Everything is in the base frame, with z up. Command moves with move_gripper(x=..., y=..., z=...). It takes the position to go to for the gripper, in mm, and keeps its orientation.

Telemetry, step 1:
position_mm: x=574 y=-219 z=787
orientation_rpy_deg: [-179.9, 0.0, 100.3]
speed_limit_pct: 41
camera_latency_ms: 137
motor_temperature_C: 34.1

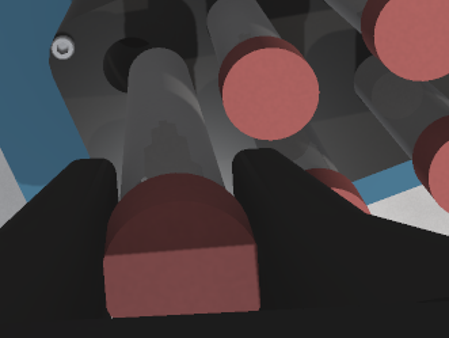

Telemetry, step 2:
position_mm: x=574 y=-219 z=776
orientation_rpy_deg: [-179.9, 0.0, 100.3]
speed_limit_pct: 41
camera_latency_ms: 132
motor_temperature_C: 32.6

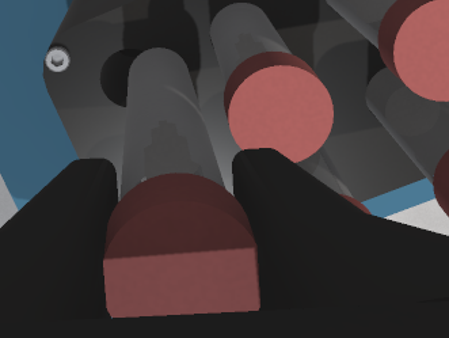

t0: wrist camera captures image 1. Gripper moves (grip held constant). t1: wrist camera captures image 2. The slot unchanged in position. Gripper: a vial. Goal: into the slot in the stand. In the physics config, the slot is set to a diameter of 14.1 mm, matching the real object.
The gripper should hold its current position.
move_gripper(x=574, y=-219, z=776)
